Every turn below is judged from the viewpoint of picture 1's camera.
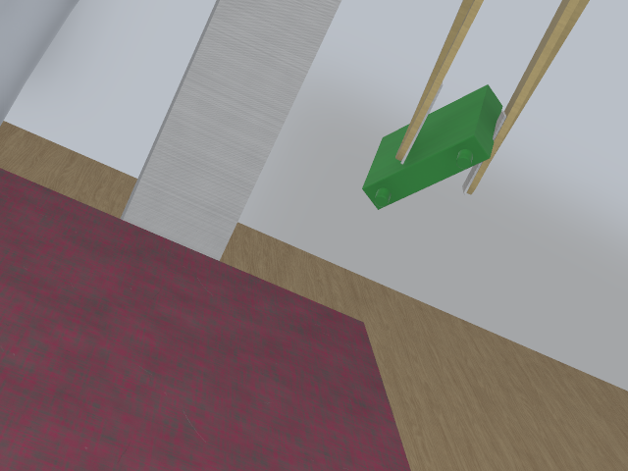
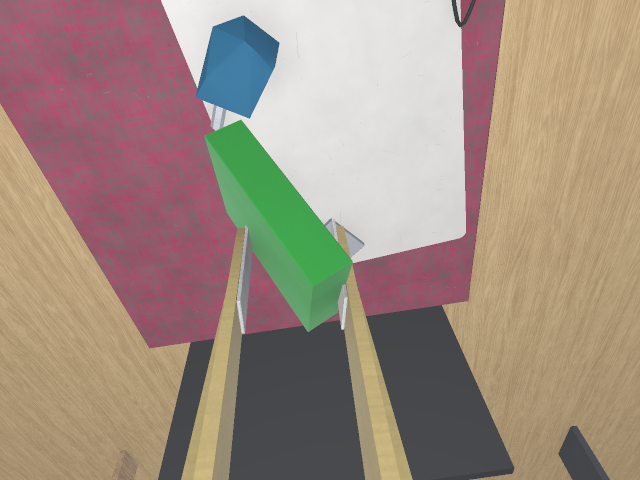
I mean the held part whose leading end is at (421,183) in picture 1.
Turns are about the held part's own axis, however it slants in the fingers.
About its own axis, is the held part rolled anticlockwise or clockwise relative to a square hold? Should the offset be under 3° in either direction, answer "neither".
clockwise
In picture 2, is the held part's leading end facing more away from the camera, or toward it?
away
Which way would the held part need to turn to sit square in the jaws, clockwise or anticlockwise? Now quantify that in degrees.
32° anticlockwise
